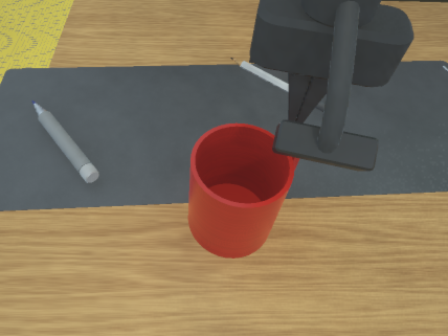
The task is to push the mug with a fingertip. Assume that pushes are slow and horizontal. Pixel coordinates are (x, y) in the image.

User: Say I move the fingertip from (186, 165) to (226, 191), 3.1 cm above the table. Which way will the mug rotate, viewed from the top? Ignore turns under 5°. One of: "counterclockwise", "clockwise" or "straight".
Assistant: straight
